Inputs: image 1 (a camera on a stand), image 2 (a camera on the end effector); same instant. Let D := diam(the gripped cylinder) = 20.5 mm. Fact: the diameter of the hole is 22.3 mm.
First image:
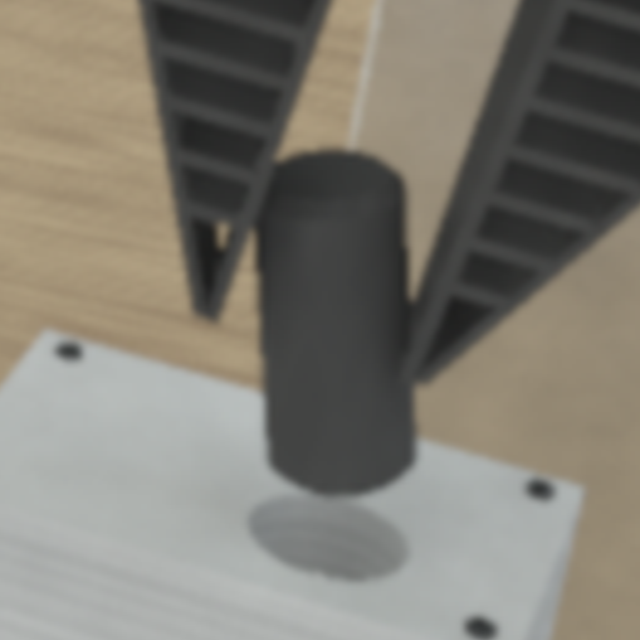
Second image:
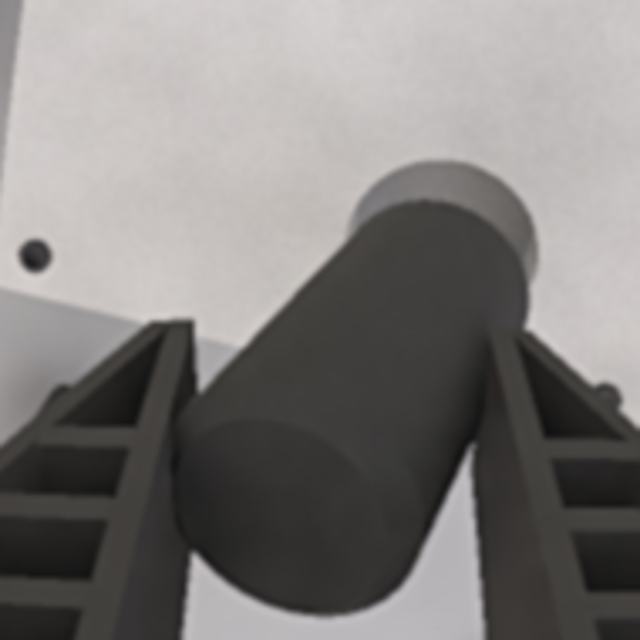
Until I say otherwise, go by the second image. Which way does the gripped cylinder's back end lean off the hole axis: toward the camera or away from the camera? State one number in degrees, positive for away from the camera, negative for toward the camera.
2
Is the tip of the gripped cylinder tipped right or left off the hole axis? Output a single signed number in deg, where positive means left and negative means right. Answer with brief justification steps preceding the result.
Tip at (437, 286)
30 mm back along its center line: (344, 423)
If it were straight, that would be at (421, 427)
The difference has a component of 77.9 px left
At about 12.36 px/mm, that's 77.9 / 12.36 = 6.3 mm
Its back end leans asin(6.3 / 30) = 12° that way, so its tip points right
So: -12
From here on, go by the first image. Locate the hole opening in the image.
(328, 536)
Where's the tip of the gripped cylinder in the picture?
(342, 466)
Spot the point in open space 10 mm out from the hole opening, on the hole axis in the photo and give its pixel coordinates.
(340, 474)
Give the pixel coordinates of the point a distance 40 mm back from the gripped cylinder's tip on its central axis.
(329, 204)
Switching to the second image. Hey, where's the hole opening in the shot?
(441, 253)
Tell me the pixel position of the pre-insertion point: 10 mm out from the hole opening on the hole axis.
(437, 286)
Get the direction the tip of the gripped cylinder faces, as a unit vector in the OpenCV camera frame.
[0.30, -0.46, 0.83]
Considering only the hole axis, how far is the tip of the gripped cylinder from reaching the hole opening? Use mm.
11.0 mm
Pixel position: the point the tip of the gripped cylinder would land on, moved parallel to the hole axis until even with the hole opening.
(441, 250)
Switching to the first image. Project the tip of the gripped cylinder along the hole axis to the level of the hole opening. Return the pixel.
(328, 535)
